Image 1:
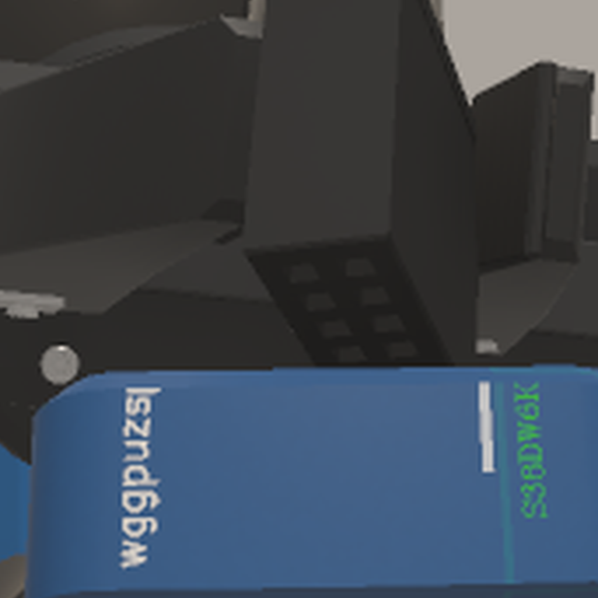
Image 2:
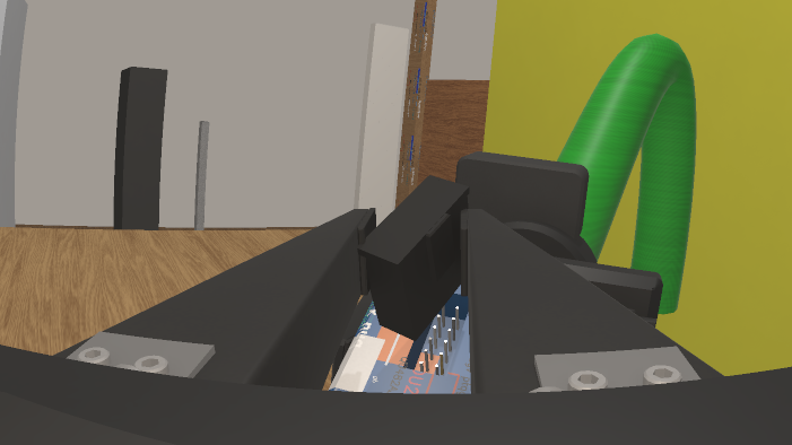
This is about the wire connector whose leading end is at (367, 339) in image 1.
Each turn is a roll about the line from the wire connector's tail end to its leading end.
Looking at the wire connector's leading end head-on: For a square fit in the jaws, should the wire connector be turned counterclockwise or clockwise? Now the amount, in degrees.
31° clockwise
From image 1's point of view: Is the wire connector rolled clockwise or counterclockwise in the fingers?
counterclockwise
